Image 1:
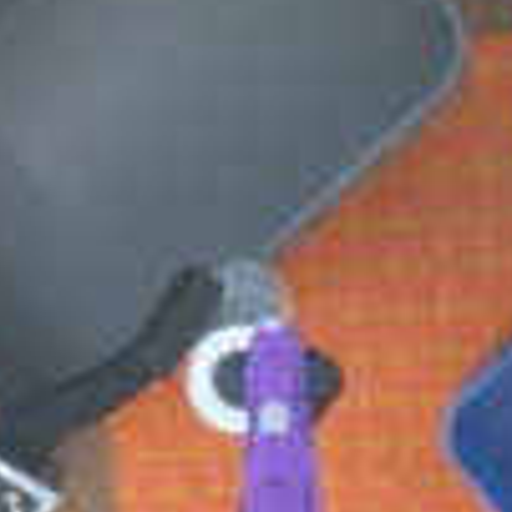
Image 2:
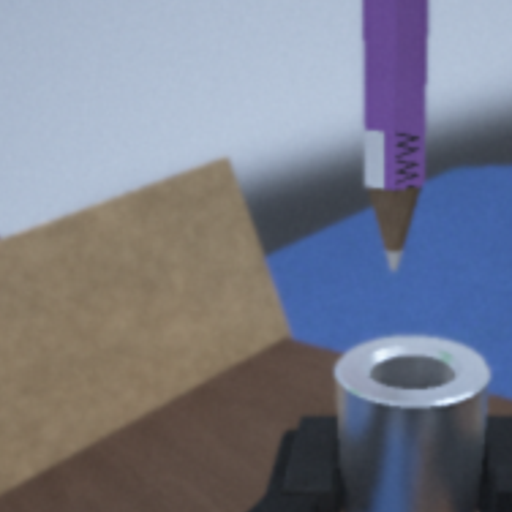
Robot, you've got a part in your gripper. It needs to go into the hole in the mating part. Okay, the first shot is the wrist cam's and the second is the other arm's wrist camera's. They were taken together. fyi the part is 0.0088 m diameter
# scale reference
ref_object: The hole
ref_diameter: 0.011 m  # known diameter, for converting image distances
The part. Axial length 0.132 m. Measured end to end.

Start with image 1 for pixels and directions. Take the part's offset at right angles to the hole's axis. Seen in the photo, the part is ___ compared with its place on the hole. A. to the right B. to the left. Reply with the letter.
A
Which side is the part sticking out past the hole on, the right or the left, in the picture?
right
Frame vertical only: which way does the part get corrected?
Toward the bottom
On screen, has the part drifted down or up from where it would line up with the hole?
Up
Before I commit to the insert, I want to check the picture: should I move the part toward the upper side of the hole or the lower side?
Move it toward the lower side in the picture.
